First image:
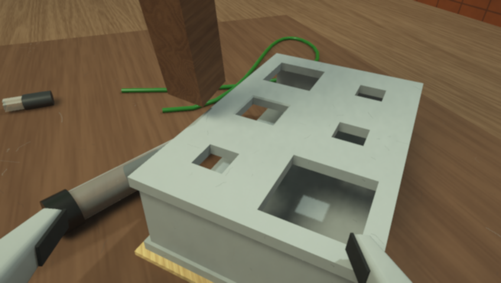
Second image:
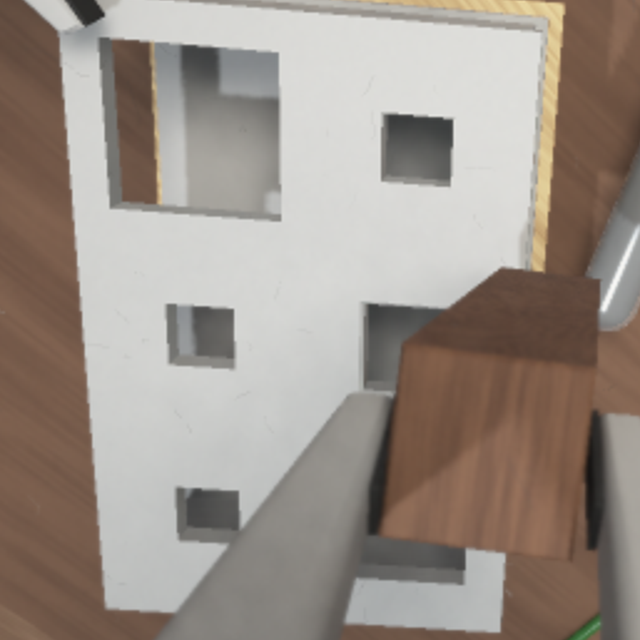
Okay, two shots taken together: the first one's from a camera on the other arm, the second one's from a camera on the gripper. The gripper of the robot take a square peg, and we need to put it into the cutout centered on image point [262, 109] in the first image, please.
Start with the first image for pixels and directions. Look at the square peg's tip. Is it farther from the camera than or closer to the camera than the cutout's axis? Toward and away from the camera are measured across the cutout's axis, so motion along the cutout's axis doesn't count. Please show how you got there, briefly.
The first image: leading end at (197, 88), cutout at (262, 109)
The second image: leading end at (545, 322), cutout at (410, 352)
Let g be the gap along the axis, d the offset away from the first image's camera, and s the offset to the right in the first image
s ≈ -39.3 mm
In the first image it looks 10.8 mm out along the axis: 0.86 g + 0.51 d + 0.05 s = 10.8
In the second image it looks 27.6 mm across the axis (right is positive): 0.76 d - 0.66 s = 27.6
Solving: g = 13.5 mm, d = 2.2 mm
Answer: farther
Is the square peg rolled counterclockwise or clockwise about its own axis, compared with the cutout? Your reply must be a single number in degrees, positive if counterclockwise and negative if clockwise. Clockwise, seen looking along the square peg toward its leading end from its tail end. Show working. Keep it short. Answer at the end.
Across its leading end, its midline runs from (181, 82) to (213, 94)
Matched to the cutout, that would run from (181, 83) to (214, 93)
So it's rolled about 2° clockwise
Answer: -2
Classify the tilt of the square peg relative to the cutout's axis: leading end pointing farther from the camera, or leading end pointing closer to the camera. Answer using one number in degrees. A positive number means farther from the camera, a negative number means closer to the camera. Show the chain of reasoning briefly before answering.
If it were straight, the square peg would be seen about 63° from end-on
It's seen about 49° from end-on
Its tail end leans 63 - 49 = 14° closer to the camera, so its leading end points farther from the camera
Answer: 14
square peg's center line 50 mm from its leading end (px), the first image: (180, 10)
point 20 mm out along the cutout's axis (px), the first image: (263, 79)
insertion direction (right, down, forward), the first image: [-0.02, 0.81, 0.59]
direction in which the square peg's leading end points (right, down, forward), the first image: [0.05, 0.64, 0.77]
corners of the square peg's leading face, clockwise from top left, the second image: (503, 269), (598, 281), (586, 375), (492, 363)
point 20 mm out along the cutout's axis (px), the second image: (395, 388)
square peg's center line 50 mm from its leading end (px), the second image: (526, 363)
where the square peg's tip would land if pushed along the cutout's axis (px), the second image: (547, 301)
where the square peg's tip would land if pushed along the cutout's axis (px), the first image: (198, 107)
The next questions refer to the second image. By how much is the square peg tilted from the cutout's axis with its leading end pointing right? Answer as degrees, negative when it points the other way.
6
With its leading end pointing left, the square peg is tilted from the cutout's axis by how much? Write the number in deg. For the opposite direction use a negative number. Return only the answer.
-6
